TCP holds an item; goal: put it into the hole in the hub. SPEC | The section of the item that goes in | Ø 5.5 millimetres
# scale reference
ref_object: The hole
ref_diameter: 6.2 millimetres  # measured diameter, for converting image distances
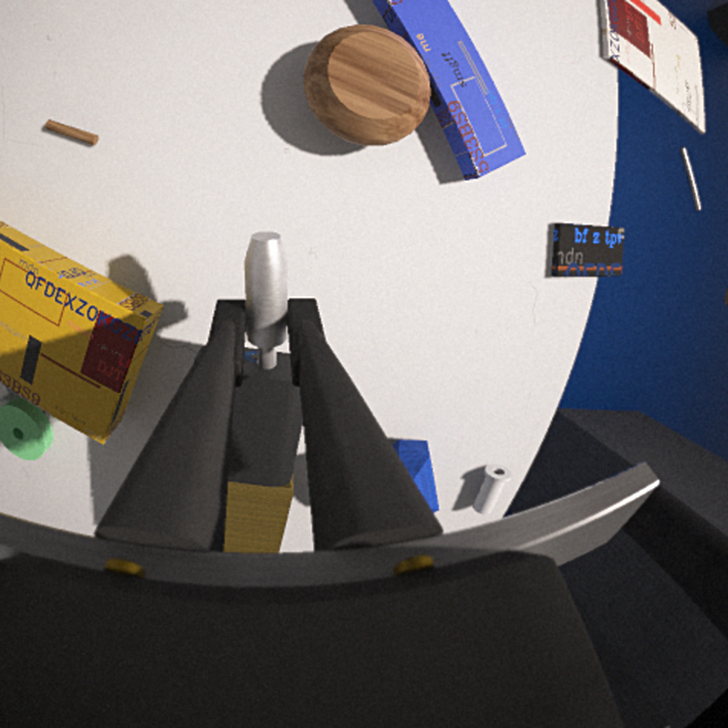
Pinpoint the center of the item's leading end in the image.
(267, 365)
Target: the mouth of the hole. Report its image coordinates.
(259, 357)
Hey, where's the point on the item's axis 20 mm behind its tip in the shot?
(266, 310)
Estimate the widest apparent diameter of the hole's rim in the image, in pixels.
19
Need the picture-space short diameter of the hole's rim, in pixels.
6
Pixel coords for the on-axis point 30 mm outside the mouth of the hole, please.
(272, 268)
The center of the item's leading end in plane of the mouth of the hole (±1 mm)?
Yes
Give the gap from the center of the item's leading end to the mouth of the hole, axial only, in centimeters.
0.08
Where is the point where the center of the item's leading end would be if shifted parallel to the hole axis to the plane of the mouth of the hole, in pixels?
(266, 368)
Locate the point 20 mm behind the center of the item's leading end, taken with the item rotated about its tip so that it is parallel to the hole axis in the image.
(276, 303)
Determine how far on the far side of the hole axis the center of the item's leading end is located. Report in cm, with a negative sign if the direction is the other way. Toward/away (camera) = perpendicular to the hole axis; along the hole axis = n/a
-0.87
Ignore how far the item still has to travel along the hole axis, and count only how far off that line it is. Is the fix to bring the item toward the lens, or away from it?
Away from the lens, 8.7 mm.
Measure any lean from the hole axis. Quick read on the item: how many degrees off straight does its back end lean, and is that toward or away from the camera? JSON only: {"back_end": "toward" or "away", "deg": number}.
{"back_end": "toward", "deg": 17.1}
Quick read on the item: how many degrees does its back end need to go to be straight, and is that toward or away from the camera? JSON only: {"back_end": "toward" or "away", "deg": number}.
{"back_end": "away", "deg": 17.1}
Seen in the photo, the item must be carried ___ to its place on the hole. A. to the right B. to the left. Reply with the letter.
B
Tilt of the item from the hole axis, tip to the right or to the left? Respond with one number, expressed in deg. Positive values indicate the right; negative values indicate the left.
7.2
